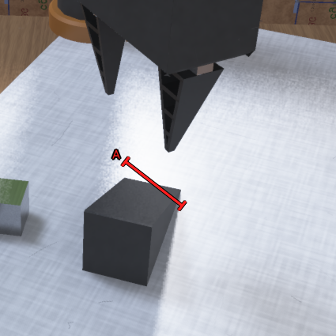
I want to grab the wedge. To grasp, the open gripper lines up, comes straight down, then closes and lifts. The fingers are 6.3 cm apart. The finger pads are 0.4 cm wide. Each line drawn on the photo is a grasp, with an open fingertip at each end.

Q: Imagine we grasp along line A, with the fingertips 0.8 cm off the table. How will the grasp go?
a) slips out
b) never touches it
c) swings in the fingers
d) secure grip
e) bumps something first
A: a
